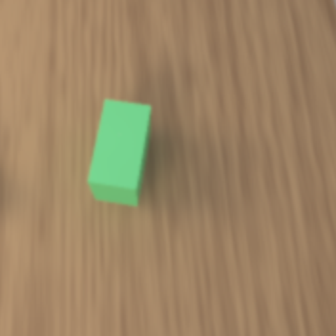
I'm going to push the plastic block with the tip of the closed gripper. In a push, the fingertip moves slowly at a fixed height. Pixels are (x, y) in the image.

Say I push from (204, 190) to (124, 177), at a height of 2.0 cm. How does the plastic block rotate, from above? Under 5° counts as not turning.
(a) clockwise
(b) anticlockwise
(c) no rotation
a
